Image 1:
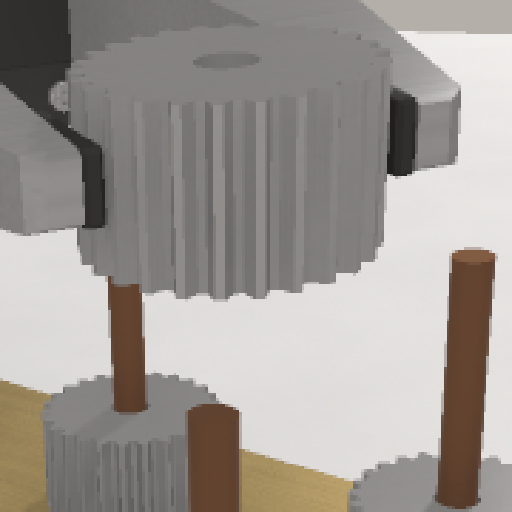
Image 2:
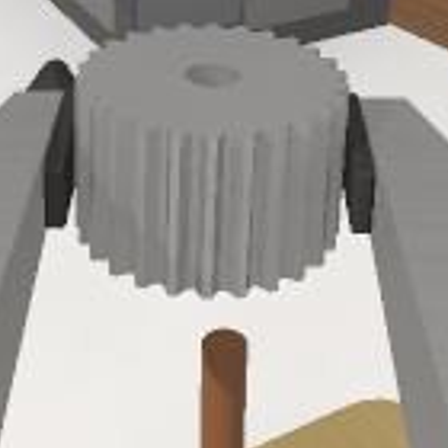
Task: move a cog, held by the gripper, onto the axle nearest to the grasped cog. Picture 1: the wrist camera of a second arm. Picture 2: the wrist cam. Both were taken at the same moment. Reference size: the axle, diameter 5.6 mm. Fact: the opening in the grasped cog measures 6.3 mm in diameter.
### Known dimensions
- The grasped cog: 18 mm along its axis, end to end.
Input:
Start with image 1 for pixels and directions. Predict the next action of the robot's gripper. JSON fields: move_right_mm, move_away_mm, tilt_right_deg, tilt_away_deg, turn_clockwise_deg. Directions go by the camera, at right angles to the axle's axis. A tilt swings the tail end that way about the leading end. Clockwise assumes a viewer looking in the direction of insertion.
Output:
{"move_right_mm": -1.8, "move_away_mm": -1.9, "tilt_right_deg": 0, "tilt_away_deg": 3, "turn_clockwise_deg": 0}
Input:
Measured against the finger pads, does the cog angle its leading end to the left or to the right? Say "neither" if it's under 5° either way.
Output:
neither
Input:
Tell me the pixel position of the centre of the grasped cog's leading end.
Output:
(227, 241)
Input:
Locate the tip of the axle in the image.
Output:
(212, 414)
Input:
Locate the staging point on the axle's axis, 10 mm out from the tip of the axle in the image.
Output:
(211, 324)
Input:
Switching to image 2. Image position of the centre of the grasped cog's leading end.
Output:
(207, 219)
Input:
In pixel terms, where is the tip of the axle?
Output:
(224, 344)
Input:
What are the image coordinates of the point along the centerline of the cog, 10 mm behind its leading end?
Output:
(210, 140)
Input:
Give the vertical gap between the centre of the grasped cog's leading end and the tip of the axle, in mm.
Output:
18.1
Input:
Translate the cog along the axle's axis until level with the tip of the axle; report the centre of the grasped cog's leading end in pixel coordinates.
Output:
(204, 349)
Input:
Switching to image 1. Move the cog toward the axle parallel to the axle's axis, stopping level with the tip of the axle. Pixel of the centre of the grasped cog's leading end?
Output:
(229, 406)
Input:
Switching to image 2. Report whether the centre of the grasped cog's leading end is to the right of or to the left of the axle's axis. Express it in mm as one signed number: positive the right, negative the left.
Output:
-2.4
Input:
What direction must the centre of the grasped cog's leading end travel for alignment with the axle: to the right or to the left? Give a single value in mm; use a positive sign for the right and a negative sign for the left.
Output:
2.4
